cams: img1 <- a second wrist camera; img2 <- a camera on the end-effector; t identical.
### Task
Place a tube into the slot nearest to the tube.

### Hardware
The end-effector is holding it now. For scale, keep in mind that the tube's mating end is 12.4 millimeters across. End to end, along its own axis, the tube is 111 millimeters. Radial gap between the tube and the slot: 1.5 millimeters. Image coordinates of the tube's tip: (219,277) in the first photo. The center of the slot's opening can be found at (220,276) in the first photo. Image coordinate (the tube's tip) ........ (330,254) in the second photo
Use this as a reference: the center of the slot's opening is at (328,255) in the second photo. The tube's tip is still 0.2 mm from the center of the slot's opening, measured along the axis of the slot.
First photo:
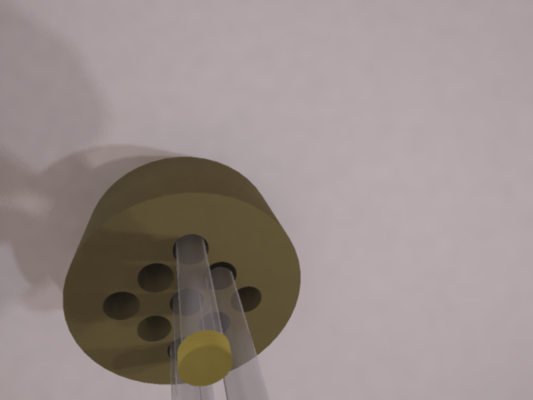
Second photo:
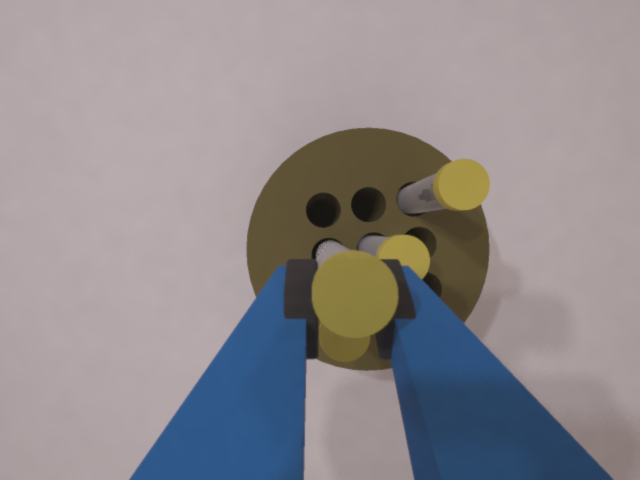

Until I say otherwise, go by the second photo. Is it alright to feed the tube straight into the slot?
Yes. It's lined up and straight, so push it straight in.
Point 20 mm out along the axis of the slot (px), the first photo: (227,305)
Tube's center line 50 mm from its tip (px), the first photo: (240,367)
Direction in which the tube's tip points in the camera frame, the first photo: [-0.25, -0.38, 0.89]
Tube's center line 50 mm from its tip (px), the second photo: (336,264)
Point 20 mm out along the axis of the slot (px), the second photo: (330,258)
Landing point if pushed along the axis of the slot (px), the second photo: (330,254)
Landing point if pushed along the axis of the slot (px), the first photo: (219,277)
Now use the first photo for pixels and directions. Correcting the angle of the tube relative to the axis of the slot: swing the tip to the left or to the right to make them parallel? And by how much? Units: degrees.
0°
